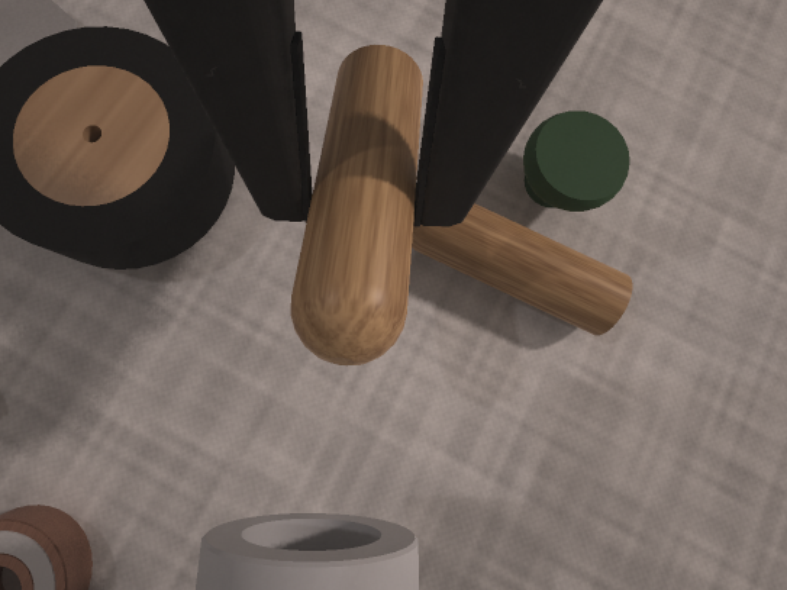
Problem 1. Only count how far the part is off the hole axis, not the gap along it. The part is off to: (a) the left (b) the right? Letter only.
b
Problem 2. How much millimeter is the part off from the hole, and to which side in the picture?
2.7 mm to the right
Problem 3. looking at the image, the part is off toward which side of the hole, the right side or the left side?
the right side
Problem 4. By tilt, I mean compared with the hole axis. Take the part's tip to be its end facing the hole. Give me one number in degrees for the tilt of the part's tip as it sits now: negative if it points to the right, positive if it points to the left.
+5°
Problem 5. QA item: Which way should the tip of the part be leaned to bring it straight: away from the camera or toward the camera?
The tip should be leaned 12° away from the camera.
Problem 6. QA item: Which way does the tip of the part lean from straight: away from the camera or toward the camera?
The tip leans 12° toward the camera.
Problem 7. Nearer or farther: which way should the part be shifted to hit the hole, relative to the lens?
Farther
